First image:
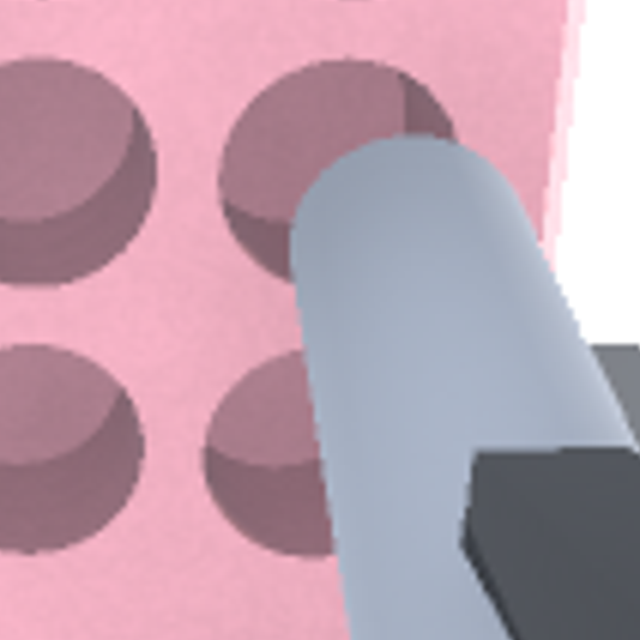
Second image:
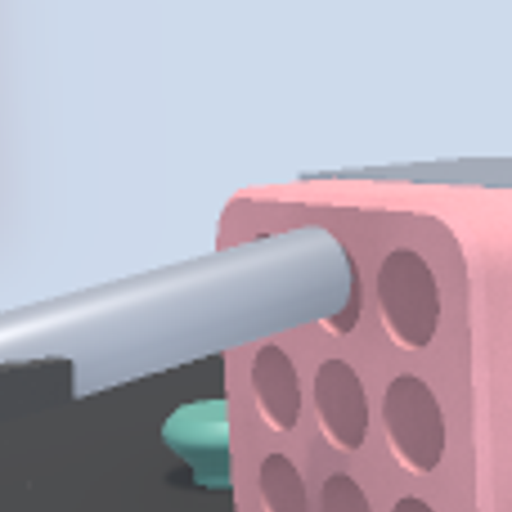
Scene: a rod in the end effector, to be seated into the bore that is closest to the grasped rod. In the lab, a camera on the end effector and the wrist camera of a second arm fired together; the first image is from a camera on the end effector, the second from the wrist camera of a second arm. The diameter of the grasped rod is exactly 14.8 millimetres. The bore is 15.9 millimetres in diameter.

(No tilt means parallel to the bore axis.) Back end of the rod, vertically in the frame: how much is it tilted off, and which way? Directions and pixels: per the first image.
3°, down

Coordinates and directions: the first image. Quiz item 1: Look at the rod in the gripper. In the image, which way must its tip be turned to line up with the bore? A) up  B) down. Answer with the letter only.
B

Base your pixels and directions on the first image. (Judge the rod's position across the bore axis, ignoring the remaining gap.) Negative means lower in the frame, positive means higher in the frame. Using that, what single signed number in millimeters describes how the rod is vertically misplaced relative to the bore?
-3.2 mm

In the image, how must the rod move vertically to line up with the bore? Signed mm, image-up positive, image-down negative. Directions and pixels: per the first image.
+3.2 mm

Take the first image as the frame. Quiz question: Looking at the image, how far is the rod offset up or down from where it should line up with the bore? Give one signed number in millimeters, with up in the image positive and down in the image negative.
-3.2 mm

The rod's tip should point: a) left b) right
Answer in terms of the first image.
a

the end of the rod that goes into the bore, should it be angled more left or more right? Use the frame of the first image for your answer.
left

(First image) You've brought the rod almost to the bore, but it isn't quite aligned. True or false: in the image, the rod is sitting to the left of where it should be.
False

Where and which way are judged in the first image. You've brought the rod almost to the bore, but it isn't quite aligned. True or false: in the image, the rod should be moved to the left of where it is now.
True

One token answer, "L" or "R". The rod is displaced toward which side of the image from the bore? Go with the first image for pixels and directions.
R
